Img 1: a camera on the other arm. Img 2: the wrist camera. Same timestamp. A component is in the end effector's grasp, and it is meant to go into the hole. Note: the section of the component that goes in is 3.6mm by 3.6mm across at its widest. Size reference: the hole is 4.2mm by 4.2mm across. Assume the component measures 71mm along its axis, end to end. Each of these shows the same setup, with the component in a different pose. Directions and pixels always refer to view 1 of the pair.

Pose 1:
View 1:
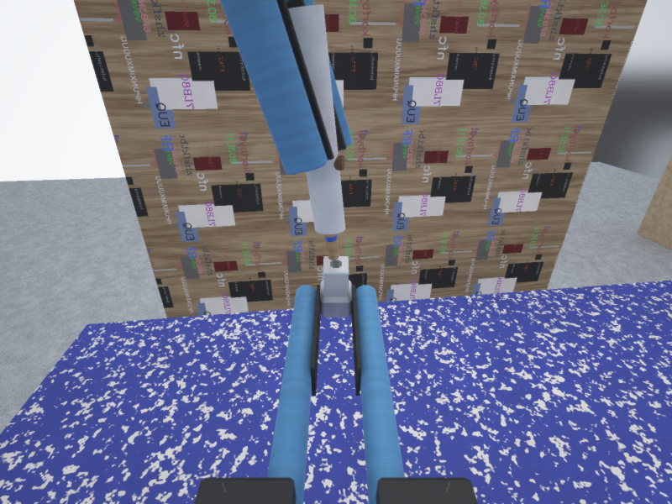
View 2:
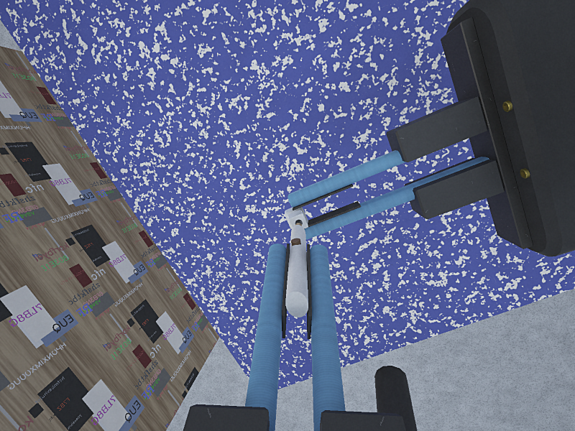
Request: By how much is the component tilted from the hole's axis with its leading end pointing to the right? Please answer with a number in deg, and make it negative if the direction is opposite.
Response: 6
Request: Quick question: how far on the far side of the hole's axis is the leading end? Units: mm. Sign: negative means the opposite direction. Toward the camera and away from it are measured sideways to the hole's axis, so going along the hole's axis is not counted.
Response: 0.7
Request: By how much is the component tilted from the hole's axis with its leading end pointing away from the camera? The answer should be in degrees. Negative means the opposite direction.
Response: -9

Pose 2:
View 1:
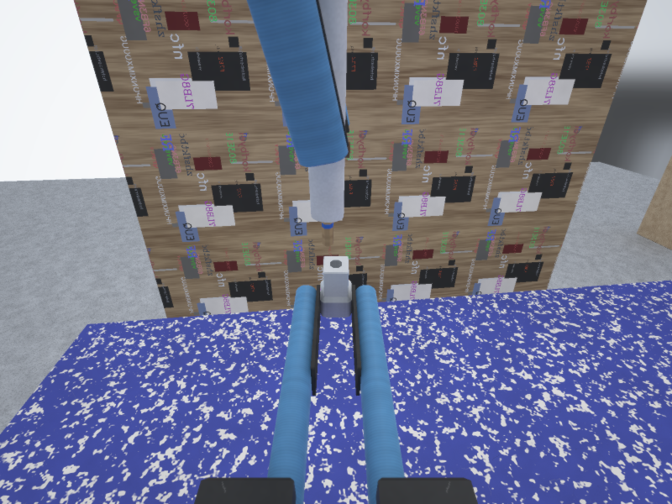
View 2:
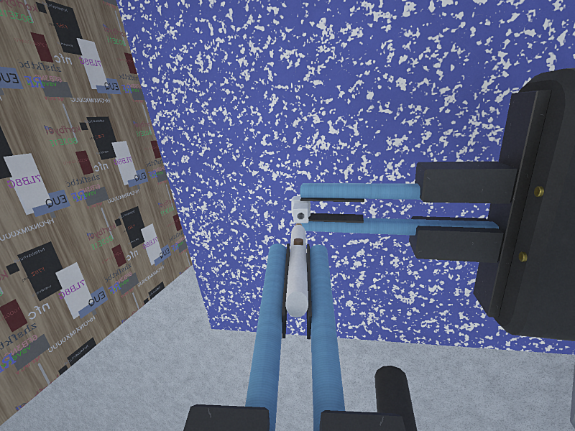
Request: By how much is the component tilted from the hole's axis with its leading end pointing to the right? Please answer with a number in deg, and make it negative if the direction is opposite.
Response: 0
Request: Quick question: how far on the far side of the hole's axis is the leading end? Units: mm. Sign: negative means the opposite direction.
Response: 1.3
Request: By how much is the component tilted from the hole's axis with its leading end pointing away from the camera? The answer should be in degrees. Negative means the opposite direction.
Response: 0

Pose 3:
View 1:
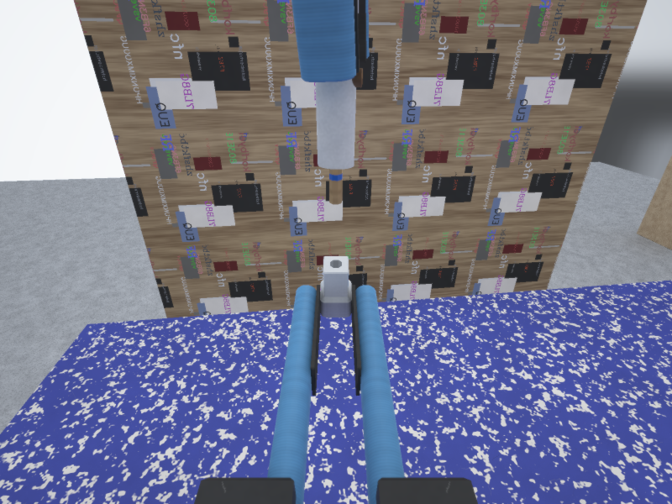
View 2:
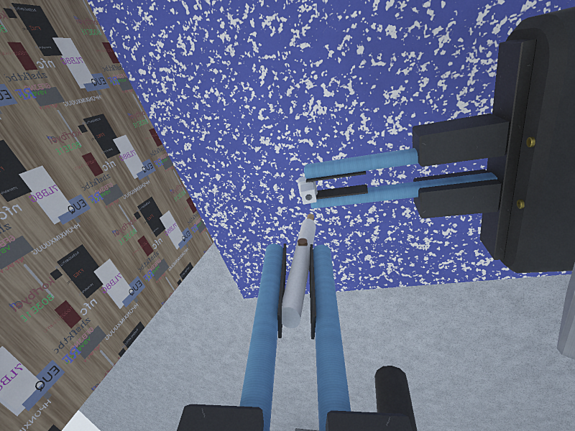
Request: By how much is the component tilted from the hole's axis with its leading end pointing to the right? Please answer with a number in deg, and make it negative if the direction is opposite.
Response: 0
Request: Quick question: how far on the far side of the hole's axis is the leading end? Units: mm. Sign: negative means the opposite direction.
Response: 0.0
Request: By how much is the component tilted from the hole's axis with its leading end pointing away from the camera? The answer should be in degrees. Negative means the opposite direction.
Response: -9
